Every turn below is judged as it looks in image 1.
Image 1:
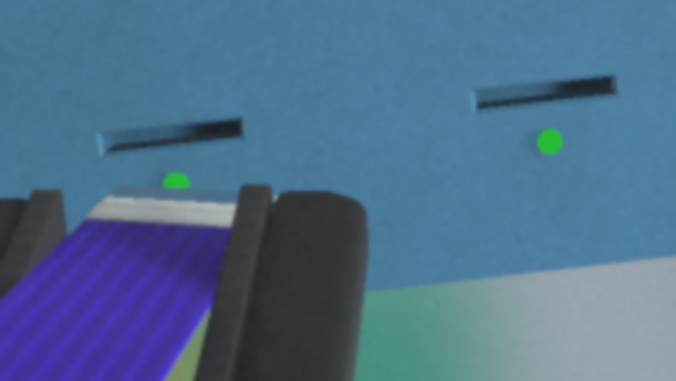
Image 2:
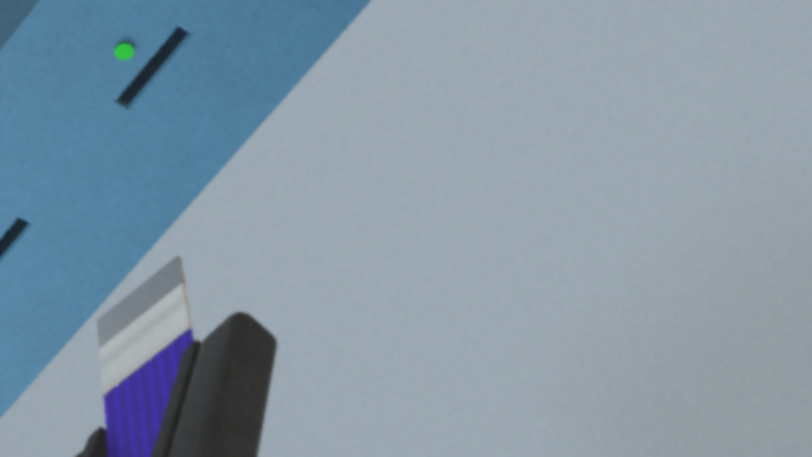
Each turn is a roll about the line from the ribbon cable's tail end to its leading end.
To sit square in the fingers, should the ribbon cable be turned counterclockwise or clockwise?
Counterclockwise
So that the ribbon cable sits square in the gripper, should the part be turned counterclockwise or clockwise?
Counterclockwise
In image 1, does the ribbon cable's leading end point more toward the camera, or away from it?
Away
